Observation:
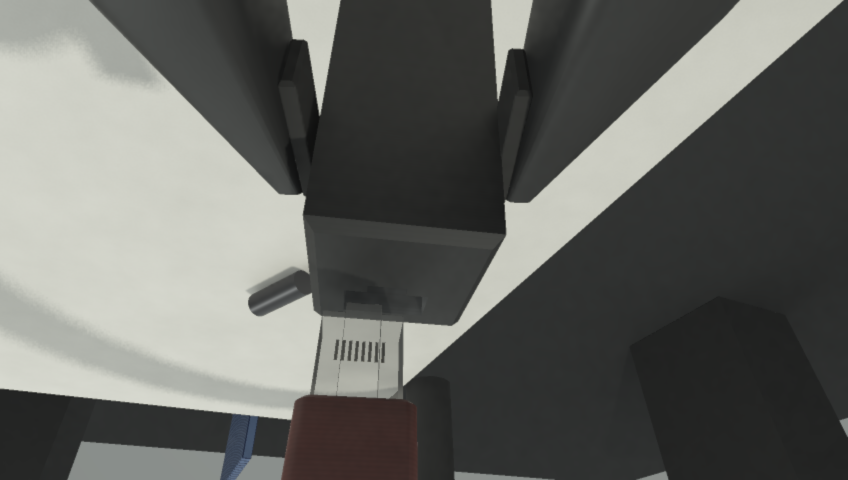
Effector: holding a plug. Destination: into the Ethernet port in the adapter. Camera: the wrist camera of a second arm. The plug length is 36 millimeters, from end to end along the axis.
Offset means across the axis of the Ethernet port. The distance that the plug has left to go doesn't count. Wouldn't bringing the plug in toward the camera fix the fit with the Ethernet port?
Yes

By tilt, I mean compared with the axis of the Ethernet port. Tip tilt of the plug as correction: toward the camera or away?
As correction, the tip should be tilted 15.6° toward the camera.

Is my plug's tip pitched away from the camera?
Yes.

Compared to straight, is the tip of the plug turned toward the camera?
No

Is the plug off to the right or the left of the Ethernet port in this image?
The left

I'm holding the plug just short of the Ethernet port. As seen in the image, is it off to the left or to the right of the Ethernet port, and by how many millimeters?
To the left, 3.0 mm
